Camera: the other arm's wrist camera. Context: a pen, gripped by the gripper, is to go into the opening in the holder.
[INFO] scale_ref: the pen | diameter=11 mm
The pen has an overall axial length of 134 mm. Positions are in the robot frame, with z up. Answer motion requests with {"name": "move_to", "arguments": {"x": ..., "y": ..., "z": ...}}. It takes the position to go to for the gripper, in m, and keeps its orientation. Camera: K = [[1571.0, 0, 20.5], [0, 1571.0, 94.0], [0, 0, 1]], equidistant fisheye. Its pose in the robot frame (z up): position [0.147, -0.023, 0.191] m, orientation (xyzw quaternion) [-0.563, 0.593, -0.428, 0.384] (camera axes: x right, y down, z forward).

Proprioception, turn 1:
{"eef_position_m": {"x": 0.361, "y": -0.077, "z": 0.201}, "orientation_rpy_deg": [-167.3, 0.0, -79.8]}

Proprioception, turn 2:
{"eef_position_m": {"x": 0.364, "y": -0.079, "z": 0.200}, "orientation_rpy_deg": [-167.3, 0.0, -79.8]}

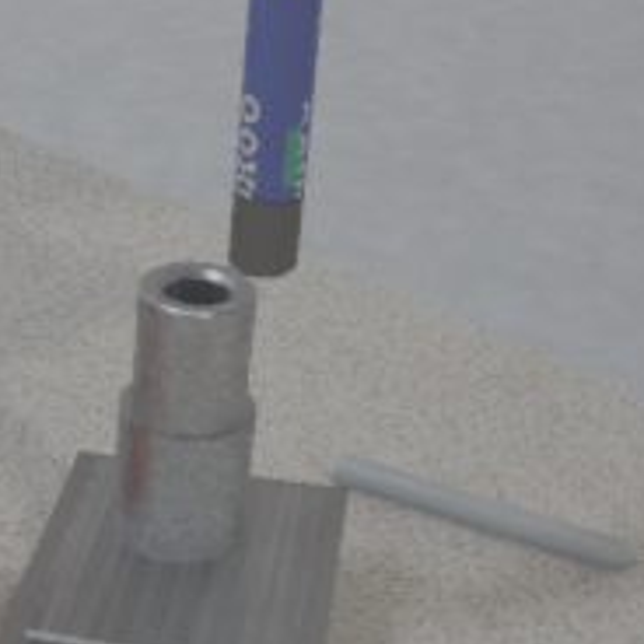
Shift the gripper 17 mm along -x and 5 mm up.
{"name": "move_to", "arguments": {"x": 0.347, "y": -0.079, "z": 0.205}}

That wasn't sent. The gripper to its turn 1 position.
{"name": "move_to", "arguments": {"x": 0.361, "y": -0.077, "z": 0.201}}
